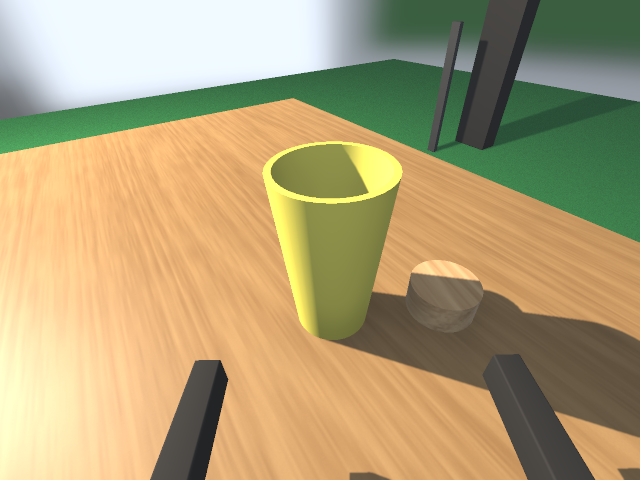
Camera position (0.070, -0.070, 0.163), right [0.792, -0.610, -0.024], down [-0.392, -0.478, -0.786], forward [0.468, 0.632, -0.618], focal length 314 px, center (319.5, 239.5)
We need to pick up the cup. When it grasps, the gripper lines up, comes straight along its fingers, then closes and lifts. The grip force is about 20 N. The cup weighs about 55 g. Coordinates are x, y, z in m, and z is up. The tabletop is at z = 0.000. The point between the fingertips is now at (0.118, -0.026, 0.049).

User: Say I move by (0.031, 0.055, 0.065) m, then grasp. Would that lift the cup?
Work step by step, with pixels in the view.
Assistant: Open fingertips: (205, 145) and (450, 139)
Their height above the table: 0.115 m
Way in: clear.
Between the pads: nothing. They close 0.006 m to the side of it.
Answer: No
